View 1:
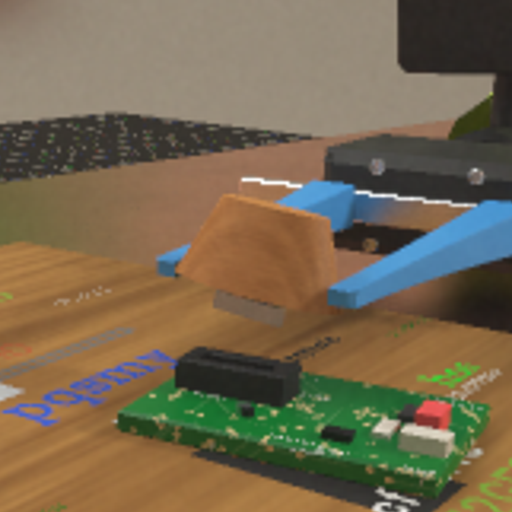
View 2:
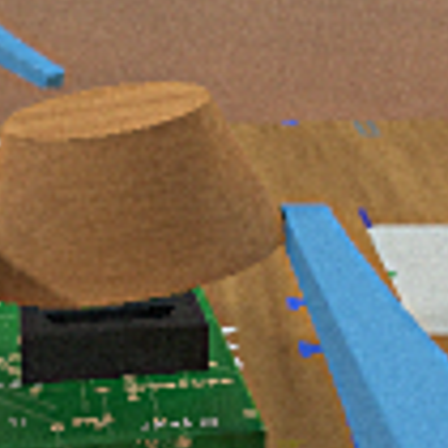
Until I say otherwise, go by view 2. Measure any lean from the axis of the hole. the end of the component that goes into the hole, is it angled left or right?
right
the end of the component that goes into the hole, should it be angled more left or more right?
left
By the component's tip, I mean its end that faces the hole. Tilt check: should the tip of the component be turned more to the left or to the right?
left
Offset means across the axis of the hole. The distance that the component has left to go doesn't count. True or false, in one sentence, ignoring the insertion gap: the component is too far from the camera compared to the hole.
False, it is not too far from the camera.
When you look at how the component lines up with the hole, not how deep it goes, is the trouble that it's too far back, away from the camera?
No
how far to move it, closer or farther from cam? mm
farther, 12.3 mm
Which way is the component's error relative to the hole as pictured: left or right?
Right
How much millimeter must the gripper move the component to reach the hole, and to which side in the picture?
3.8 mm to the left
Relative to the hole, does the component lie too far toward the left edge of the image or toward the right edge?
It lies too far toward the right edge.
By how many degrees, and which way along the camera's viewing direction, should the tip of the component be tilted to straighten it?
9° toward the camera
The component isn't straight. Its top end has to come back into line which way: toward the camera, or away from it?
away
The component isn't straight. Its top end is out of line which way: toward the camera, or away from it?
toward
